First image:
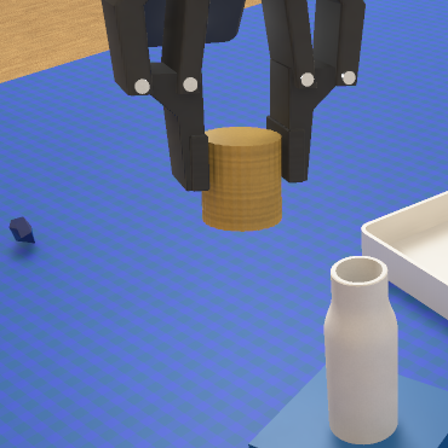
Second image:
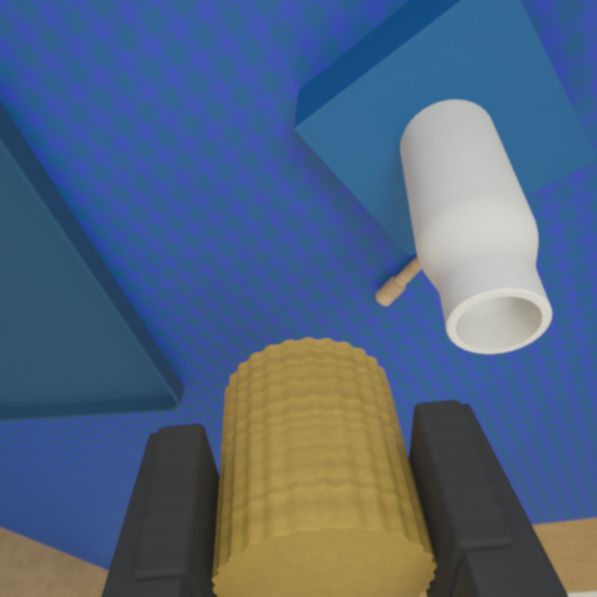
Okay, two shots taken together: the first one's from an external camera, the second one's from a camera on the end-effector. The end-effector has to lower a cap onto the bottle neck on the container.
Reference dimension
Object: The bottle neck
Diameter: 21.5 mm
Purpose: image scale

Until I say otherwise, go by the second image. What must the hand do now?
Swing the cap's rear end 8.2° to the left and 6.7° away from the viewer, pivoting on its leading end. Move the cap 36.9 mm to the right and 18.0 mm away from the viewer. Then slide it straight on.

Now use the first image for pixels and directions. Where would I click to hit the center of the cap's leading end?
(242, 218)

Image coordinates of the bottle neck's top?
(359, 269)

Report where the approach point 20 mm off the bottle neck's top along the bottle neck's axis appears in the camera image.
(357, 223)

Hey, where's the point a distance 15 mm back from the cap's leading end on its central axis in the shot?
(241, 177)

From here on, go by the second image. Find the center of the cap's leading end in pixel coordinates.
(307, 397)

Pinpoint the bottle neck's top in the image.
(498, 324)

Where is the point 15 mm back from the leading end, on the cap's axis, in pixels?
(314, 476)

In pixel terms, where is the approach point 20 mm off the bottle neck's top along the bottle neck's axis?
(521, 406)

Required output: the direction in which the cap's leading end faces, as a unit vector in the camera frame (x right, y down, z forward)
[-0.05, -0.61, 0.79]

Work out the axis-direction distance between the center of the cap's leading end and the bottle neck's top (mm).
25.7

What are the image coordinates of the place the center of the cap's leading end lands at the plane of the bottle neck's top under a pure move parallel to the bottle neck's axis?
(312, 289)

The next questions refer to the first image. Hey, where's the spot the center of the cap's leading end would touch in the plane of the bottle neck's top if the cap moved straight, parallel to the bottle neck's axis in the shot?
(248, 279)

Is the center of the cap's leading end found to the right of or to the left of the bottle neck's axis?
Left

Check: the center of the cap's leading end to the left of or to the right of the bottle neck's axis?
Left
